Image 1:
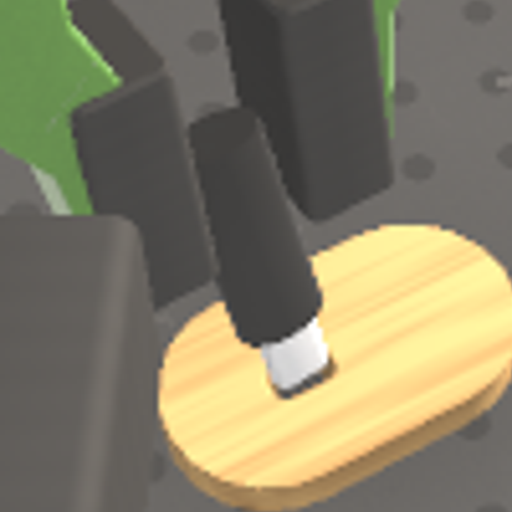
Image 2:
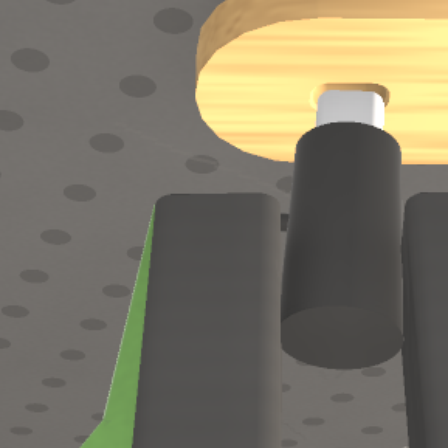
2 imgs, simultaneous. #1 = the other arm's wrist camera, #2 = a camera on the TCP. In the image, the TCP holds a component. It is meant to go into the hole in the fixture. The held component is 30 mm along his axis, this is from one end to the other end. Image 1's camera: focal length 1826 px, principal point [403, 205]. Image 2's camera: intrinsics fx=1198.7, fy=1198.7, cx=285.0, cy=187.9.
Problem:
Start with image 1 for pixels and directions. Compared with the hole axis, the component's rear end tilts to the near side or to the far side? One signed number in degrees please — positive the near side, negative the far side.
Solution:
-15
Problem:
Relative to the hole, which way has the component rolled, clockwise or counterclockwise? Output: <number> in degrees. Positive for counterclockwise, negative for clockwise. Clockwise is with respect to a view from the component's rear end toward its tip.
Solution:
3
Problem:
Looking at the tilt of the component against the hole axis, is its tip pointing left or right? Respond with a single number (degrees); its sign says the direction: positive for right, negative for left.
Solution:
13
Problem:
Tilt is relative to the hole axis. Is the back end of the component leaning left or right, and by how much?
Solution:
Left, 13°
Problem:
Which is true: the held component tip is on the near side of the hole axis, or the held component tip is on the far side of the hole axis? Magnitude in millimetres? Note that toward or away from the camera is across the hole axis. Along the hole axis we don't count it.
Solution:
0.0 mm
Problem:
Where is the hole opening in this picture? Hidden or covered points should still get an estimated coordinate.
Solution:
[300, 372]
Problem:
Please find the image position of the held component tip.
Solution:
[300, 368]
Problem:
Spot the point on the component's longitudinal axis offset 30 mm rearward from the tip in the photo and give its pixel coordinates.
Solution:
[211, 137]
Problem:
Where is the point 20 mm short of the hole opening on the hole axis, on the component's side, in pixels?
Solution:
[294, 260]
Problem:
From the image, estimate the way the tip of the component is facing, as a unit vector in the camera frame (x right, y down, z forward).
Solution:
[0.23, 0.74, 0.64]
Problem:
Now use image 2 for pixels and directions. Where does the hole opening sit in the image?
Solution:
[349, 98]
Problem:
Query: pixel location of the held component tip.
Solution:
[350, 104]
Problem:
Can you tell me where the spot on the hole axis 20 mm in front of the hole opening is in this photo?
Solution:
[359, 289]
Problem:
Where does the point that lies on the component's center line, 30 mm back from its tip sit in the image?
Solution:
[339, 337]
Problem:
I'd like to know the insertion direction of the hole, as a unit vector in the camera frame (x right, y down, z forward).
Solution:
[-0.01, -0.85, 0.53]
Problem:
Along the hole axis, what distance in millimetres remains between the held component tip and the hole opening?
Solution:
0.8 mm
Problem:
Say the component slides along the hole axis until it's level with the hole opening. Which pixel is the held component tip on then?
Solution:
[350, 98]
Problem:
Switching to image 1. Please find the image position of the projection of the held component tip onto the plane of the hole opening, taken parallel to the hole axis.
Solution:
[300, 372]
